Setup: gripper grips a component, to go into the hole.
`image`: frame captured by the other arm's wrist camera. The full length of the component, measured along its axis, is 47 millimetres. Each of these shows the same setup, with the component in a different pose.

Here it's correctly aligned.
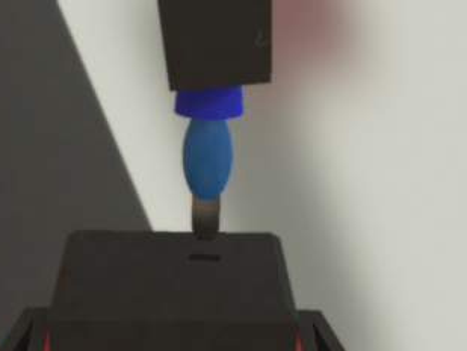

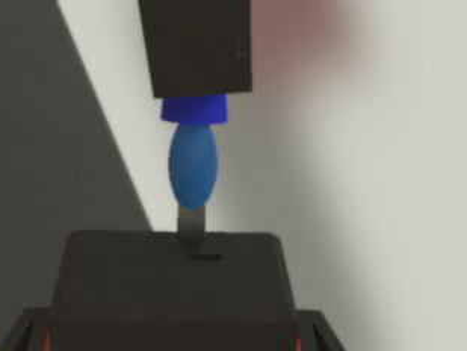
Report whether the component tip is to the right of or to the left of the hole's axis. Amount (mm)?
2.1 mm left

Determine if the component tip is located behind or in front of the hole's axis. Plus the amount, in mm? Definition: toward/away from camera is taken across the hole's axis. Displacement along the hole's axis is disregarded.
0.1 mm in front

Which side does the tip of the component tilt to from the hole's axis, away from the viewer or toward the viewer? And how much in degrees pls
7° toward

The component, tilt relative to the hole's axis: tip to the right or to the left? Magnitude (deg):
0°
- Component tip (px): (190, 250)
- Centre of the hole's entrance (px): (204, 256)

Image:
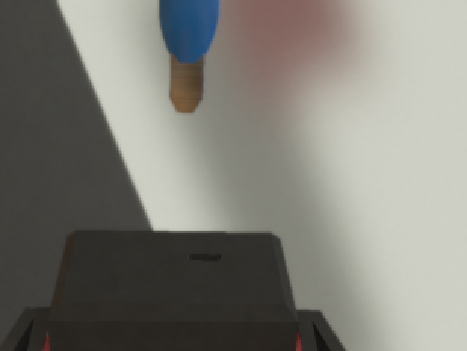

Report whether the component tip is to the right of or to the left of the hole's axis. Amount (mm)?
3.0 mm left

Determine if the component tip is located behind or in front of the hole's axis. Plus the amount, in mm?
7.8 mm in front

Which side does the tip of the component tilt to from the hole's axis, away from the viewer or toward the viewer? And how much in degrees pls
7° away

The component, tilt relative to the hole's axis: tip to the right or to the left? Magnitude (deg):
1° left
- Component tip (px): (185, 111)
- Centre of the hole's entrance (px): (204, 256)

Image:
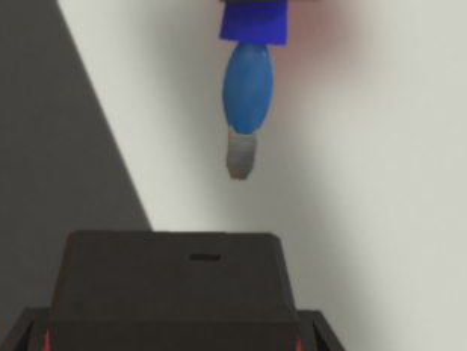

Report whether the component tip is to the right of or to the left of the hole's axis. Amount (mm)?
4.6 mm right

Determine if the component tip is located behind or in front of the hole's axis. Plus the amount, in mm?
4.2 mm behind

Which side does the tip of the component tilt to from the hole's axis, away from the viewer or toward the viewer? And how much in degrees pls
9° toward

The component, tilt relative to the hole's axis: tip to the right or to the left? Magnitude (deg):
3° left
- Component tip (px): (238, 178)
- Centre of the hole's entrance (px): (204, 256)

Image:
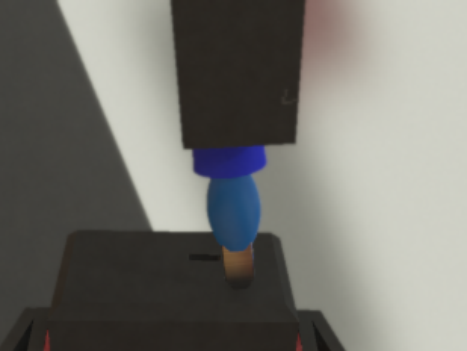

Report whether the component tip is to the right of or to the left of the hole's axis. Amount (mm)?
5.4 mm right

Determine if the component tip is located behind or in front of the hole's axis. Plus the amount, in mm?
9.5 mm in front

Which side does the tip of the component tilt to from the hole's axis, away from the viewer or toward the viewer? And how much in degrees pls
7° away

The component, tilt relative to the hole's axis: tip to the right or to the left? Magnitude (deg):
7° right
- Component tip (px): (240, 287)
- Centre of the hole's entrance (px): (204, 256)

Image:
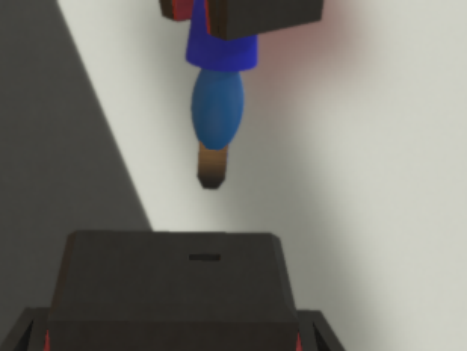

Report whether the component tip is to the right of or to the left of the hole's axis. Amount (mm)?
0.5 mm right

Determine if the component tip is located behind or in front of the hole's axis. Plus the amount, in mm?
1.3 mm behind

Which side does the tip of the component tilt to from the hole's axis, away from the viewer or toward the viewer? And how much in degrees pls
9° away

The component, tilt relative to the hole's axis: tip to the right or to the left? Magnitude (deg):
3° left
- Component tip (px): (210, 188)
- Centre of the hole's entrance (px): (204, 256)

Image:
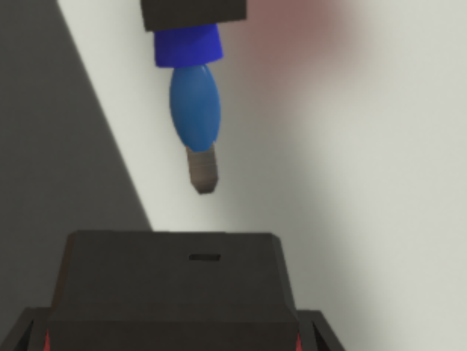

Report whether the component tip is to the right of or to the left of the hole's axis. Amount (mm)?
0.0 mm

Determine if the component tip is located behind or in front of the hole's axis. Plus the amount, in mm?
3.3 mm behind

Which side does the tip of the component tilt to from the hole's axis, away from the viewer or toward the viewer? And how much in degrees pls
1° toward

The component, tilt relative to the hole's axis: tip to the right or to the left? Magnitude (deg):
9° right
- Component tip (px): (206, 193)
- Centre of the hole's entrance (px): (204, 256)
